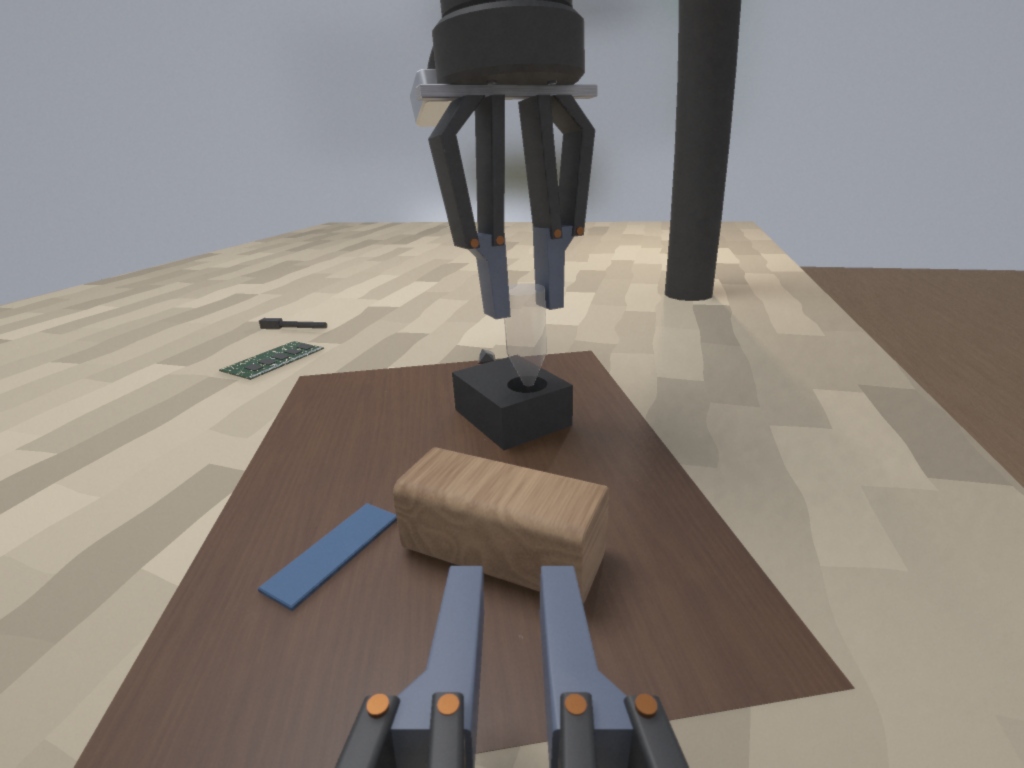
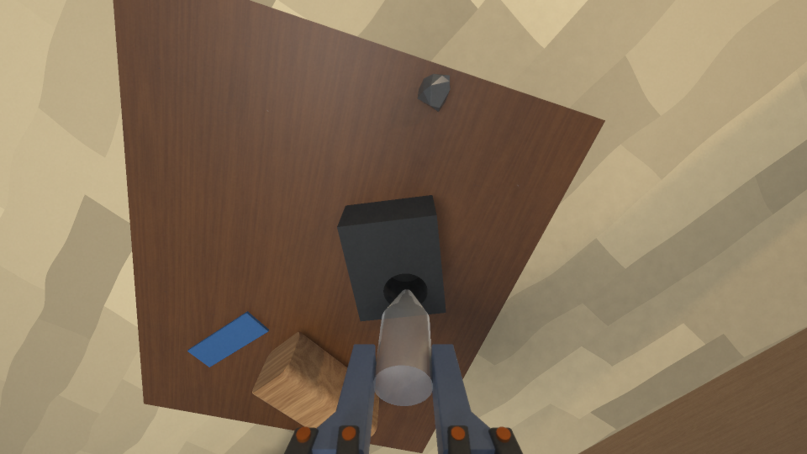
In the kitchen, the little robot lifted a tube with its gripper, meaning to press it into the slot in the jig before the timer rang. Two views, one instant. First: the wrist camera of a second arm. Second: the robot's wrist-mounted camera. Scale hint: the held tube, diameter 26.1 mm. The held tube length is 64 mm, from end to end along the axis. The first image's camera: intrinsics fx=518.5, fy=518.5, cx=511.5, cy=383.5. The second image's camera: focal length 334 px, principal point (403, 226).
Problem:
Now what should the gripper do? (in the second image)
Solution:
Move the tube 1 mm left and 1 mm toward the camera. Then push it straight in.
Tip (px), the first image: (528, 384)
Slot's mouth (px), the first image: (527, 384)
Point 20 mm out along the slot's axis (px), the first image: (526, 355)
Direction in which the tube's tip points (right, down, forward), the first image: [0.07, 0.90, 0.44]
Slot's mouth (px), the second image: (405, 291)
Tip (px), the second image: (406, 293)
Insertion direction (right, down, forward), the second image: [0.00, -0.45, 0.89]
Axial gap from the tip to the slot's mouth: 0 mm
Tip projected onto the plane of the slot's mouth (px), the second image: (406, 293)
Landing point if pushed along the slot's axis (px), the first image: (528, 384)
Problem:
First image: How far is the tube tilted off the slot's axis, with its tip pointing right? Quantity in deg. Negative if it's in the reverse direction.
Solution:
2
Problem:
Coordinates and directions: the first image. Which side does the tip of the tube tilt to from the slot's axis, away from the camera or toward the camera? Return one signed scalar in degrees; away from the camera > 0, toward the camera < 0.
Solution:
1
